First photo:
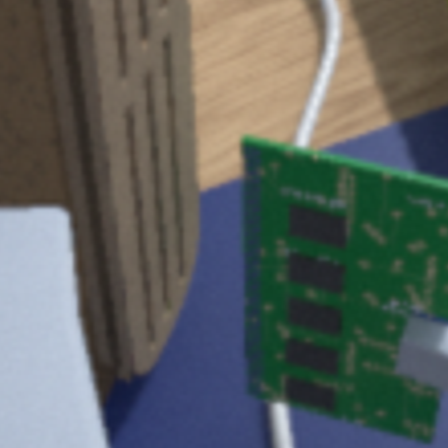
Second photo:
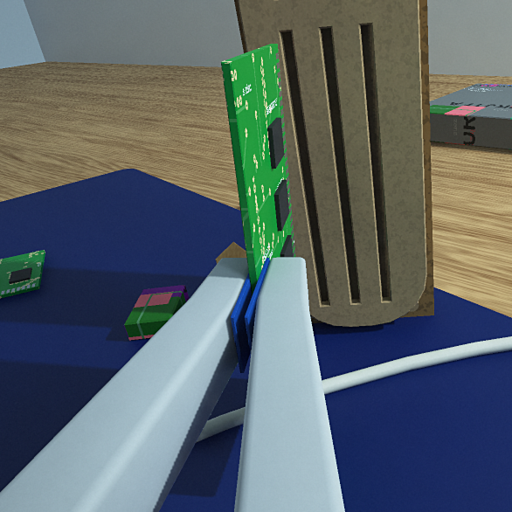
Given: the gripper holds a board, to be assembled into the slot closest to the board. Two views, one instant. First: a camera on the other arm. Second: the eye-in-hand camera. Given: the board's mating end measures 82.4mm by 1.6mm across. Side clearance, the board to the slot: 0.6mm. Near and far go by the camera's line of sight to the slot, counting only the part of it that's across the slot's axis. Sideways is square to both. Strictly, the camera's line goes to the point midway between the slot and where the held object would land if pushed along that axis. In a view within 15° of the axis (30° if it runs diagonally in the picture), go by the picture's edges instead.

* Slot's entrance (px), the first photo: [141, 241]
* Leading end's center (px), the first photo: [244, 278]
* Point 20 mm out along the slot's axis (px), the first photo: [228, 264]
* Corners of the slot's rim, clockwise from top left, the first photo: [131, 106], [154, 340], [150, 350], [125, 116]
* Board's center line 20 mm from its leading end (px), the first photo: [335, 301]
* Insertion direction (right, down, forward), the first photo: [-0.94, -0.27, 0.20]
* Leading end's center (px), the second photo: [289, 217]
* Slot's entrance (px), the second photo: [307, 186]
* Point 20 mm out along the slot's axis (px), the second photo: [300, 210]
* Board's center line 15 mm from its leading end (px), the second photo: [280, 238]
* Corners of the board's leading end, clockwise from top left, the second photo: [271, 52], [278, 52], [303, 343], [297, 343]
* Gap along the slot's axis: 24.4 mm
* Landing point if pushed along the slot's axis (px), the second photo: [300, 187]
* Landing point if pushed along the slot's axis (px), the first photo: [137, 249]
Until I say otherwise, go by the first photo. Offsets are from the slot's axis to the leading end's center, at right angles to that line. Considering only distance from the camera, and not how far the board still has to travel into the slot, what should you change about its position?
Move it farther from the camera
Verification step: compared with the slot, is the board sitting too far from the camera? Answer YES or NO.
NO
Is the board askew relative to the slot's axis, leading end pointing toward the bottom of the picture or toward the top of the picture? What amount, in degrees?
1° down
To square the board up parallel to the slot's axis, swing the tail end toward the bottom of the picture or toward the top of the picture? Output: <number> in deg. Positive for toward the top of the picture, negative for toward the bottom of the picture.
-1
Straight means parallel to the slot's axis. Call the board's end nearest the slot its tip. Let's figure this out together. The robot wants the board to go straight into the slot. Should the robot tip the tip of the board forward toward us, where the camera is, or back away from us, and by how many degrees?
Forward toward us, 2 degrees.
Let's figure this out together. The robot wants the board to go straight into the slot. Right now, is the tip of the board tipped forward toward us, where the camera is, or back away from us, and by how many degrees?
Back away from us, 2 degrees.
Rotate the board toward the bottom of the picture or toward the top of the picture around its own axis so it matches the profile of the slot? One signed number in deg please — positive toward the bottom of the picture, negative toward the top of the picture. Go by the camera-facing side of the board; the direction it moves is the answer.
4
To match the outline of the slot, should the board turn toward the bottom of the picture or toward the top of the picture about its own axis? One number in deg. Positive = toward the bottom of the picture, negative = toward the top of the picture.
4
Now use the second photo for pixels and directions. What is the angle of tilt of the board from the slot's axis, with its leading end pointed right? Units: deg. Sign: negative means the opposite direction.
1
